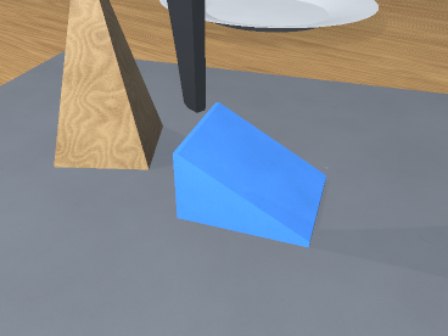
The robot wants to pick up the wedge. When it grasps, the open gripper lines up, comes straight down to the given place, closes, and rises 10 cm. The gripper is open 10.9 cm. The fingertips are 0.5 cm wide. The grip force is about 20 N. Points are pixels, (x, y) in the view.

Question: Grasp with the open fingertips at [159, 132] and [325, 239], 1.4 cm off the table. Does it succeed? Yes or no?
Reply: No
